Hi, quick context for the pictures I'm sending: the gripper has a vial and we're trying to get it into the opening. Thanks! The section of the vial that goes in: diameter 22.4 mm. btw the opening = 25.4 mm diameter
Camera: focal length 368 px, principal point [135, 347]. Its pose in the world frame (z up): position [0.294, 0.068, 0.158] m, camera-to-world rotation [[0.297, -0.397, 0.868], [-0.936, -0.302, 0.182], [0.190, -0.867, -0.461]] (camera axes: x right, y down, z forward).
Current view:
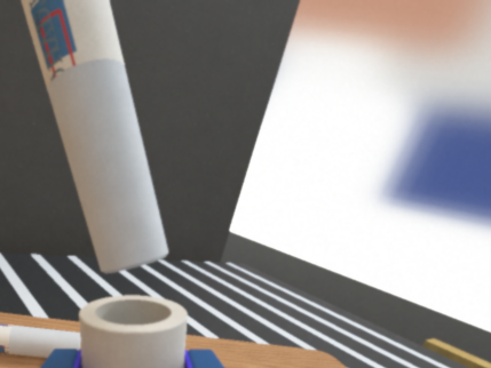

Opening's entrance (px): [133, 311]
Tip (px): [135, 264]
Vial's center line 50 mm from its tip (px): [89, 90]
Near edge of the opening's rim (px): [133, 325]
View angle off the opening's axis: 70 degrees
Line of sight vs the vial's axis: 85 degrees
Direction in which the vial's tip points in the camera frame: [0.26, 0.92, 0.29]
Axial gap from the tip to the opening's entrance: 14.9 mm
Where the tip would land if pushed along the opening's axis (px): [134, 308]
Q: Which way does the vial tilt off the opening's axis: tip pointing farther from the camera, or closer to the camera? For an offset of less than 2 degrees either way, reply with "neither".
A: Closer
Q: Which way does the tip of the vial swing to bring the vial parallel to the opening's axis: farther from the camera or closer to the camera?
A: Farther
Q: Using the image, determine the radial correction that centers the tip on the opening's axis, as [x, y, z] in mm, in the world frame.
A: [-3.0, -0.4, 0.0]
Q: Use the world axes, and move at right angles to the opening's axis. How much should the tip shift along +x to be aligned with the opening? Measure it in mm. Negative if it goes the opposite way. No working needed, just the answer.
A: -3.0
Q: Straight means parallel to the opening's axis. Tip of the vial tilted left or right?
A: Right
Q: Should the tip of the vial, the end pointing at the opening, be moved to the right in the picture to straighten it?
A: No
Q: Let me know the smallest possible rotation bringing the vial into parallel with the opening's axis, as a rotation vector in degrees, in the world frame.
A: [17, -2, 1]
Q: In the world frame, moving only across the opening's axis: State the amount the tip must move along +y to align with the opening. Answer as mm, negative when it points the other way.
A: -0.4
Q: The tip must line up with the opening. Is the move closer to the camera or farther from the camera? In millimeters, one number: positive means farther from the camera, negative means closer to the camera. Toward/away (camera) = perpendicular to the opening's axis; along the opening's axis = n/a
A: -3.0
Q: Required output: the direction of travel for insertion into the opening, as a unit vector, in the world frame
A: [0.01, -0.19, -0.98]
